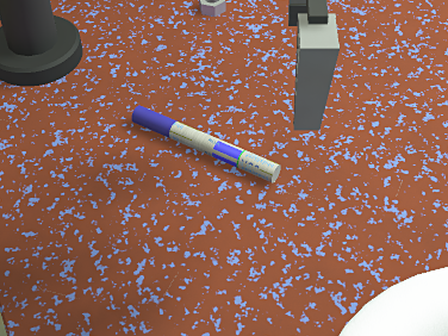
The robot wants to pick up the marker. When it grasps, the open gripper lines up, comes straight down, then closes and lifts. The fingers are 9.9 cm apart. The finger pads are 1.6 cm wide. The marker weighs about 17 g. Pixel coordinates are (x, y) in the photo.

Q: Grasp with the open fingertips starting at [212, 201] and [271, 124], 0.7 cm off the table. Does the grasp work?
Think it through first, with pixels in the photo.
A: Way in: clear.
The fingers overlap it by 0.9 cm from their tips.
Width at the pads: 1.5 cm
Once gripped, the pads press on it head-on.
Weight: about 17 g
Center of mass: [203, 142], 4.0 cm horizontally from the middle of where it's gripped
The pads can hold that.
Answer: Yes.
